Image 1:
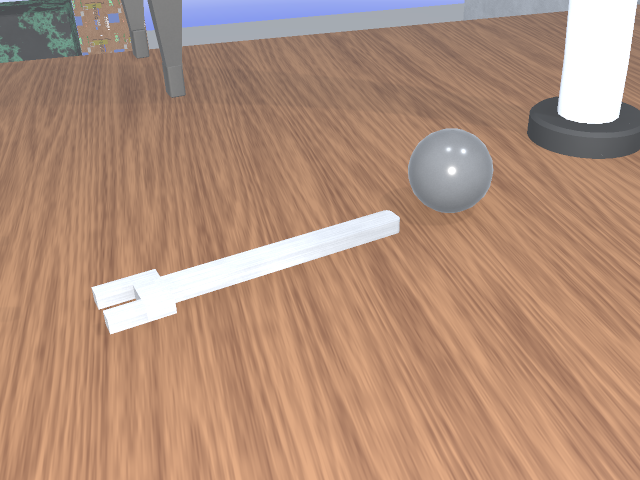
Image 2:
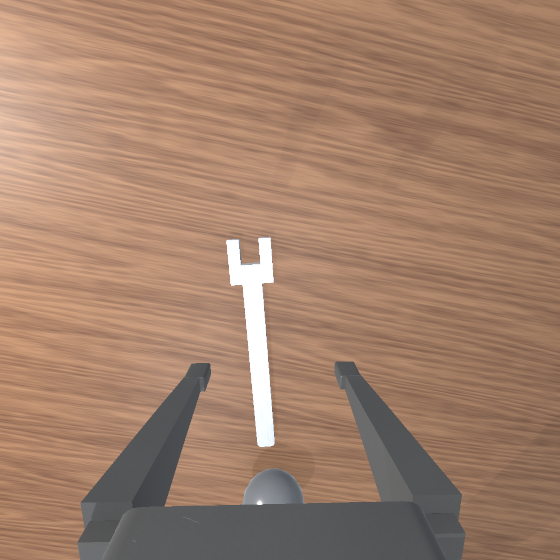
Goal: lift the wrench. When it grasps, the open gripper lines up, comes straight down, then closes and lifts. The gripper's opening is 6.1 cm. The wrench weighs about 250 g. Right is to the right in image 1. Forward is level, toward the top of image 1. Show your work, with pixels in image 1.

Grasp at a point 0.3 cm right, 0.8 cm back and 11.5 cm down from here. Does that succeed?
Open fingertips: (174, 249) and (203, 302)
Their height above the table: 0.6 cm
Way in: clear.
The fingers overlap it by 0.3 cm from their tips.
Width at the pads: 1.5 cm
Once gripped, the pads press on it head-on.
Weight: about 250 g
Center of mass: (247, 265), 3.4 cm horizontally from the middle of where it's gripped
The pads can hold that.
Answer: Yes
